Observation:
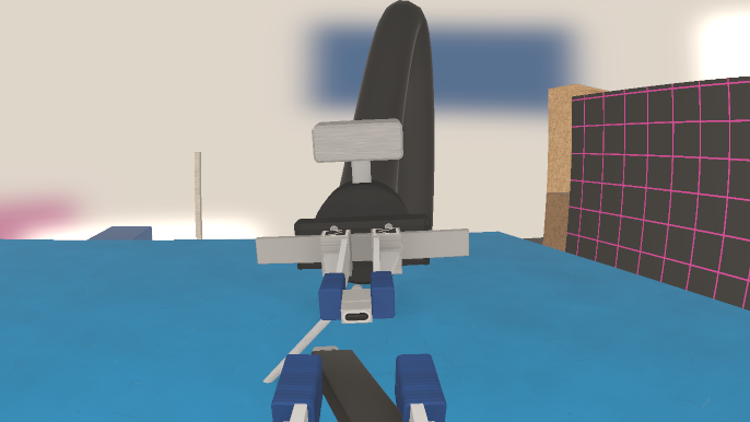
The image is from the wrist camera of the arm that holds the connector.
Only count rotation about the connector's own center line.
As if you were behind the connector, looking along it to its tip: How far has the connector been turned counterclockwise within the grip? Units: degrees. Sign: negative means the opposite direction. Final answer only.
-6
